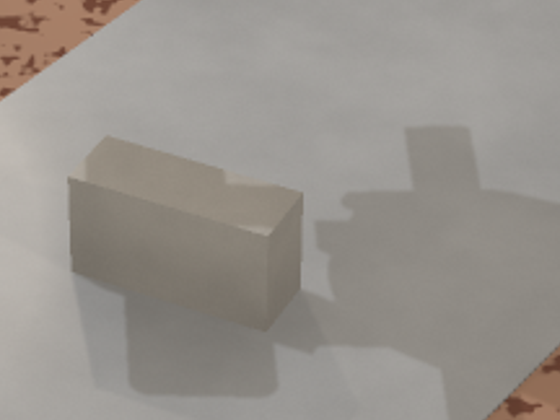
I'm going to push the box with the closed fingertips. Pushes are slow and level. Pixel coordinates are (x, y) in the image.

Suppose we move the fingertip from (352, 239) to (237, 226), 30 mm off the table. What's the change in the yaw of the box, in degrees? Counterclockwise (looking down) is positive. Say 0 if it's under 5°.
-8
